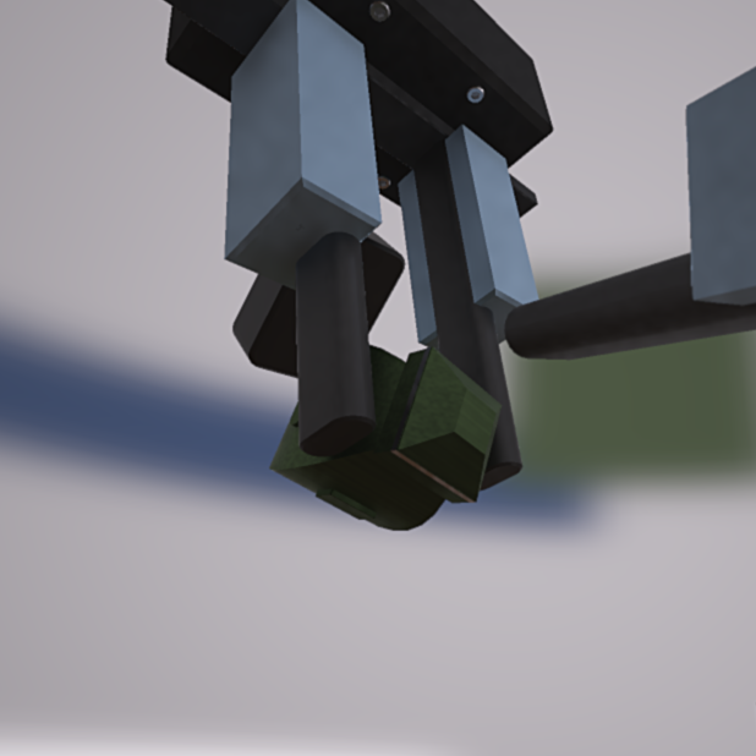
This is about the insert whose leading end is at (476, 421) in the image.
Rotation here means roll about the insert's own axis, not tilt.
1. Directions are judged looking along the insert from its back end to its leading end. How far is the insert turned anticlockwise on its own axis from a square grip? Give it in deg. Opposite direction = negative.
15.2
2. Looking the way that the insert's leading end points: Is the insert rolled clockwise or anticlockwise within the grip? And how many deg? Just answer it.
15.2° anticlockwise
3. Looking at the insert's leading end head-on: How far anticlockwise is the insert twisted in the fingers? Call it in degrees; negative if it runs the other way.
-15.2
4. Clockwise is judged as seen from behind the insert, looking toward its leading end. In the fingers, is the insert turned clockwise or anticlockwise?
anticlockwise
